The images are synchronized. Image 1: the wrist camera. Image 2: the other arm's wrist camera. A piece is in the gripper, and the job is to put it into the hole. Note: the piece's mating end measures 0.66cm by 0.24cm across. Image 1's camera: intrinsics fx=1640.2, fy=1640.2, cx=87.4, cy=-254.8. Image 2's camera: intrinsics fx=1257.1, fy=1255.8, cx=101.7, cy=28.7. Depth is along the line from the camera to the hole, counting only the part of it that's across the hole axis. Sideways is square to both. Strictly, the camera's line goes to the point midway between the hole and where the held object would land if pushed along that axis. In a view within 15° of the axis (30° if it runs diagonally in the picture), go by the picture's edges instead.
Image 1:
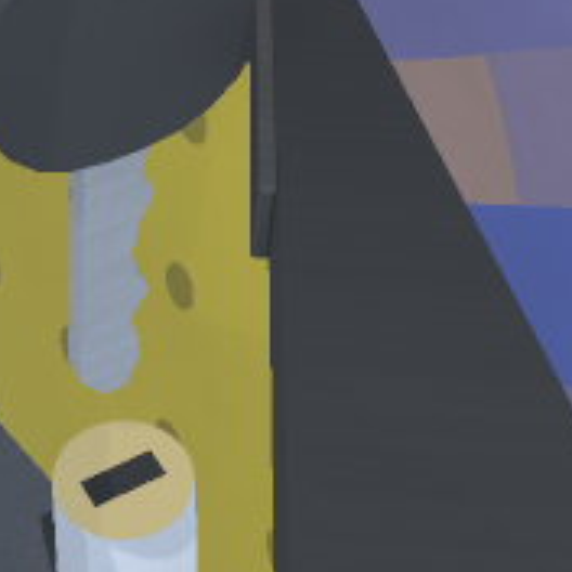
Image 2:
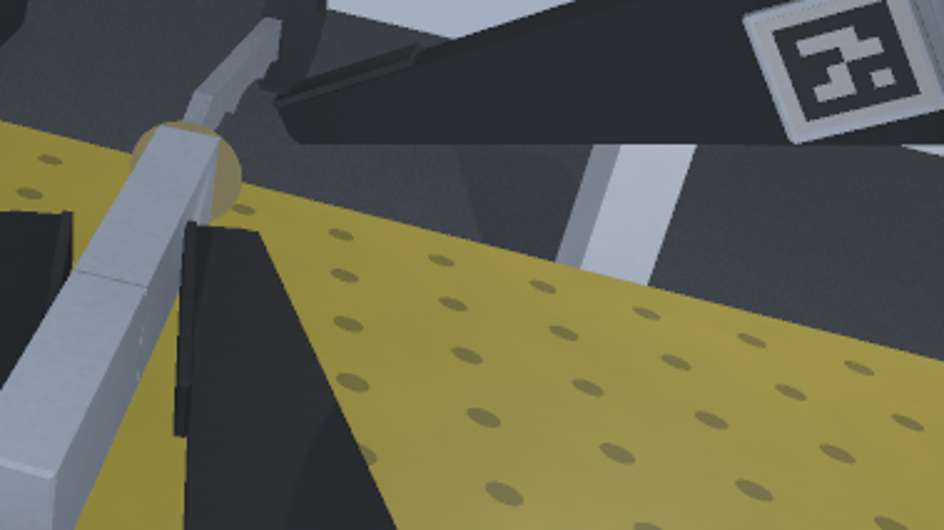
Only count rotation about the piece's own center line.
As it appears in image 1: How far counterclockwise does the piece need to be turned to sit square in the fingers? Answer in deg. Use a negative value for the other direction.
-31

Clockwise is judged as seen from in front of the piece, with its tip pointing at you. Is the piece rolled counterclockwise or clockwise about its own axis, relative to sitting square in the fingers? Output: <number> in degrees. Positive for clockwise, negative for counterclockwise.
31

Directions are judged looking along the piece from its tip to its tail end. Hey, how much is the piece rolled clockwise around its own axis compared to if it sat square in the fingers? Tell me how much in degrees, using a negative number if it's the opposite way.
31
